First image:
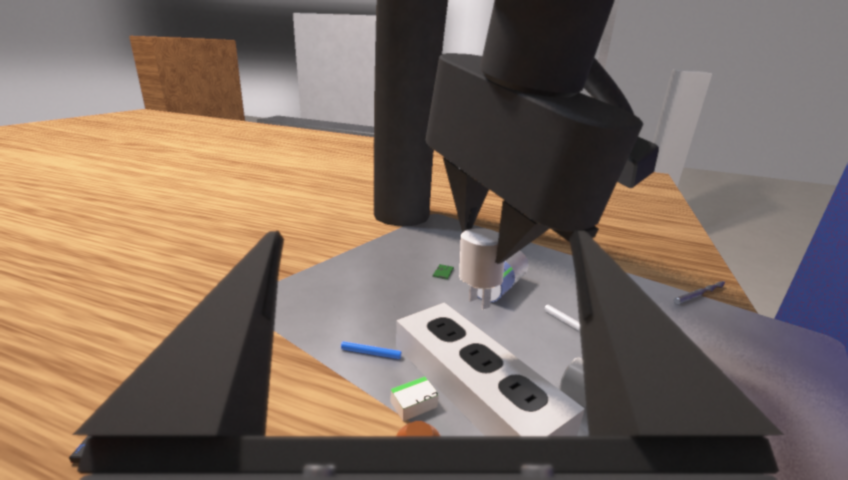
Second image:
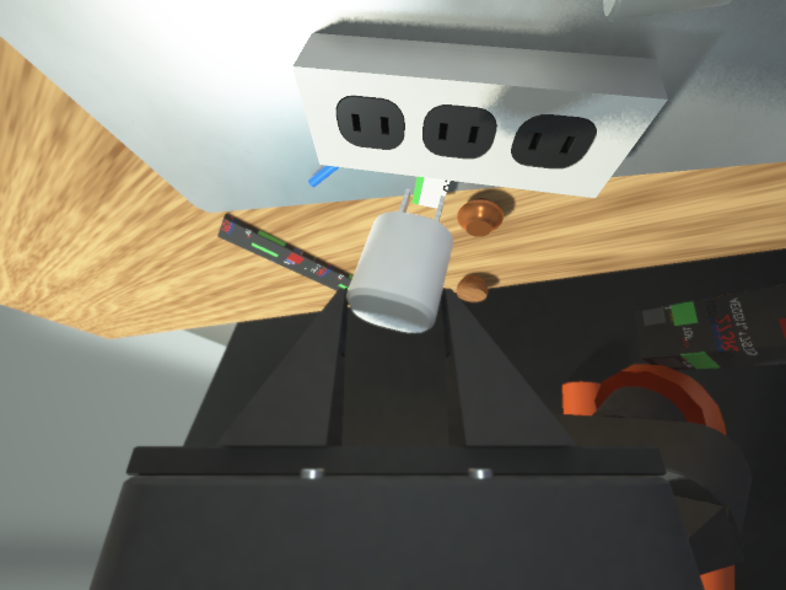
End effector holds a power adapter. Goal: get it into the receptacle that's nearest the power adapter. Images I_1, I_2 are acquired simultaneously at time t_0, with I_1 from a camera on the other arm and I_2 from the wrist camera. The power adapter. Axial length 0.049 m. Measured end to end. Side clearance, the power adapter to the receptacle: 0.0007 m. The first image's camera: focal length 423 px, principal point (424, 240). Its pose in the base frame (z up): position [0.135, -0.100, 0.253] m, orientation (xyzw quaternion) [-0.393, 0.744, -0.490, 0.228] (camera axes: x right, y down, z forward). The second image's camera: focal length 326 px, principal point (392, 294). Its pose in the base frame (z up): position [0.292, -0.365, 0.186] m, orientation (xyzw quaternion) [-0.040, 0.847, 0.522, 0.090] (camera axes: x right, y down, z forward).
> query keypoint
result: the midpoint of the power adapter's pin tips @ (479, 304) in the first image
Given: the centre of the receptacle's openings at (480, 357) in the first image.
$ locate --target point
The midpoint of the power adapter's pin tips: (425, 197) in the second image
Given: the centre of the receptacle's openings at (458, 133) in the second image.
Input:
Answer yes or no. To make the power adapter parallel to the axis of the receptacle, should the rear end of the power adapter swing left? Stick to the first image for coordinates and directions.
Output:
No

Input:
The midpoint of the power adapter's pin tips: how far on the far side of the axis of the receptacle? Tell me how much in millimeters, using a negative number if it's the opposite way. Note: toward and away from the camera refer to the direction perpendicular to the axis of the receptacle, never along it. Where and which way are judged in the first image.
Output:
6.3

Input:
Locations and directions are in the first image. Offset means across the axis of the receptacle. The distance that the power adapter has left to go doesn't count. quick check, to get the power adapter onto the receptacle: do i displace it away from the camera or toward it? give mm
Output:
toward the camera, 6.3 mm

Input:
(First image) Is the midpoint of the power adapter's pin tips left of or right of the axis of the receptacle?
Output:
Left

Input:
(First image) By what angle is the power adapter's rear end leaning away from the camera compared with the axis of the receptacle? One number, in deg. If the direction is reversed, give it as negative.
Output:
3
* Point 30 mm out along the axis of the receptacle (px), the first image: (485, 321)
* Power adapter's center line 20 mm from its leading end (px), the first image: (480, 277)
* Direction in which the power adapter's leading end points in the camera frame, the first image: [-0.01, 0.93, 0.36]
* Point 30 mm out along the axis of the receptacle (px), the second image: (449, 186)
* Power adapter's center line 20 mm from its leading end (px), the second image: (411, 240)
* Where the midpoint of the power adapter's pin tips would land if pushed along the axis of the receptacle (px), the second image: (438, 130)
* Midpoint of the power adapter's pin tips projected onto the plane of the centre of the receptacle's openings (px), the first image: (473, 350)
